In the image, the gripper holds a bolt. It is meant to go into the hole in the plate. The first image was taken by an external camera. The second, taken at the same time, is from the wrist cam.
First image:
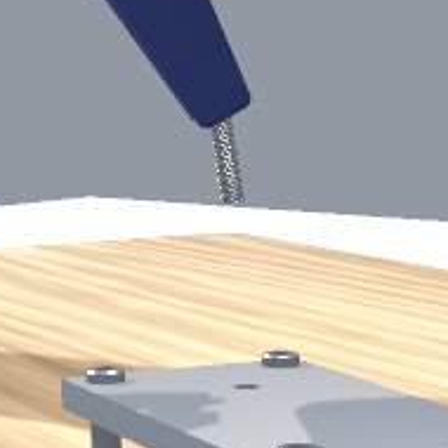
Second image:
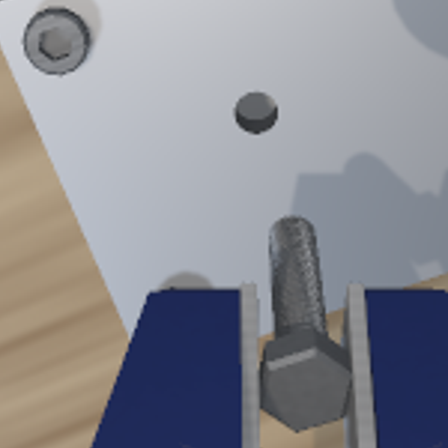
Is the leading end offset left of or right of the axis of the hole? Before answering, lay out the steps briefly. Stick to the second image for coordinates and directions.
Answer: Leading end at (292, 235), hole at (256, 112)
Gap along the axis ≈ 29.4 mm
Pushed straight in, it lands at (279, 130)
Its miss has a component of 21.1 px right
Scale that way ≈ 9.99 px/mm
Offset = 21.1 / 9.99 = 2.1 mm
So: right

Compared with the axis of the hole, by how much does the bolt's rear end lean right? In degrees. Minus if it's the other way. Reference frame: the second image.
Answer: -1

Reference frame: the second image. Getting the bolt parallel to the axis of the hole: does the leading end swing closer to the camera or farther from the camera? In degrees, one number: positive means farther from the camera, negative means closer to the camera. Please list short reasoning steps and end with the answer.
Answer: If it were straight, the bolt would be seen about 21° from end-on
It's seen about 29° from end-on
Its rear end leans 29 - 21 = 8° farther from the camera, so its leading end points closer to the camera
So: 8

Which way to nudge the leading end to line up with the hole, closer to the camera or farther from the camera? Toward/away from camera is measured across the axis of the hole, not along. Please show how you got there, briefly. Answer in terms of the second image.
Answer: The second image: leading end at (292, 235), hole at (256, 112)
The first image: leading end at (233, 202), hole at (246, 386)
Let g be the gap along the axis, d the offset away from the second image's camera, and s the offset to the right in the second image
s ≈ 2.1 mm
In the second image it looks 10.2 mm out along the axis: 0.28 g + 0.96 d - 0.02 s = 10.2
In the first image it looks 28.5 mm out along the axis: 0.98 g - 0.03 d - 0.17 s = 28.5
Solving: g = 29.5 mm, d = 2.1 mm
So: closer
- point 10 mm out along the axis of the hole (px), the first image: (245, 323)
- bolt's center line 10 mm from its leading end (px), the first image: (223, 139)
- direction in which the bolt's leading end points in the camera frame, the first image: [0.15, 0.99, 0.00]
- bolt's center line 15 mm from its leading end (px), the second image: (300, 334)
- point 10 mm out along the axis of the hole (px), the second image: (258, 142)
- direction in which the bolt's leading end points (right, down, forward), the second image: [0.00, -0.50, 0.87]
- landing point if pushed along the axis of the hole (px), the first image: (236, 389)
